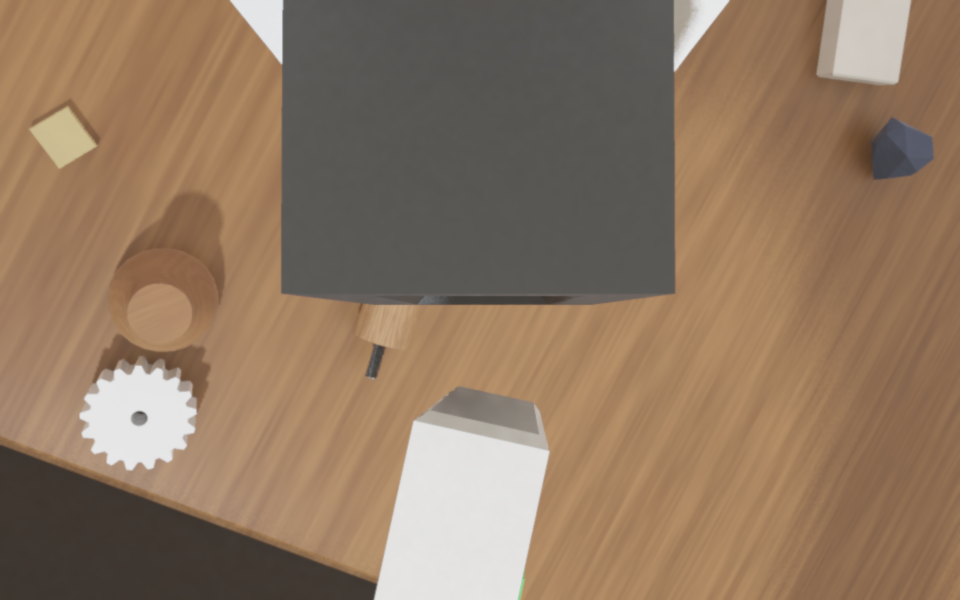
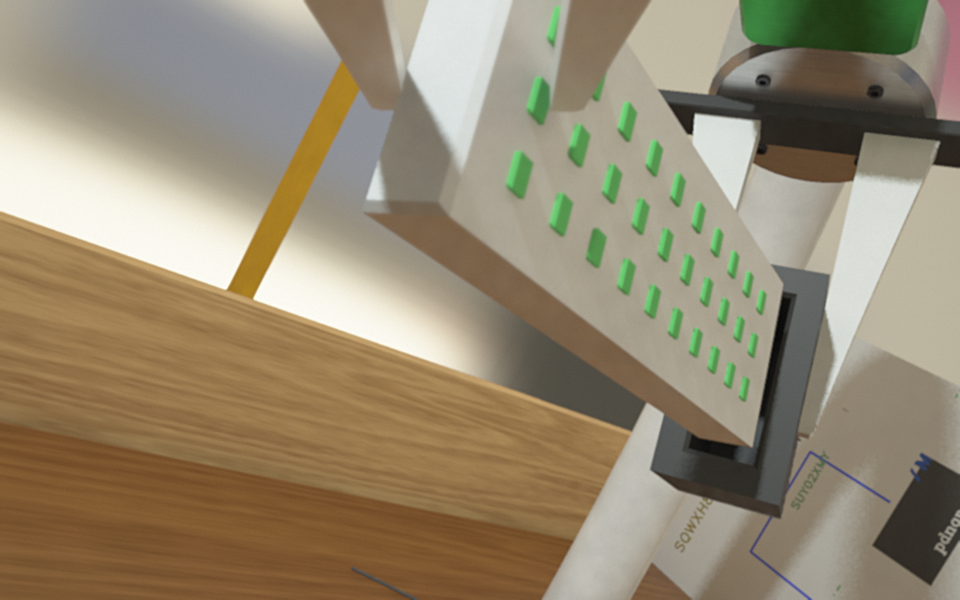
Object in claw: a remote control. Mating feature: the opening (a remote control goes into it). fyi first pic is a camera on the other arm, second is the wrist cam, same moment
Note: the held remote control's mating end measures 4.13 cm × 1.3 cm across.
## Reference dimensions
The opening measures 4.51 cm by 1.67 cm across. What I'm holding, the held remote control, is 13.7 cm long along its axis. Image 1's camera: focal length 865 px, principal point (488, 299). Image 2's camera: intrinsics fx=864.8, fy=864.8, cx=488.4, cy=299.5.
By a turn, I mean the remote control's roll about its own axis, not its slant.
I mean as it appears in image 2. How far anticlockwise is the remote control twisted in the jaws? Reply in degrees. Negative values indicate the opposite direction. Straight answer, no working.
-17
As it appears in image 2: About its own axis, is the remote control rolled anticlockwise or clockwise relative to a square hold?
Clockwise
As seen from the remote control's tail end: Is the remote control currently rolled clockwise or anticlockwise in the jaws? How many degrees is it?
Clockwise, 17°
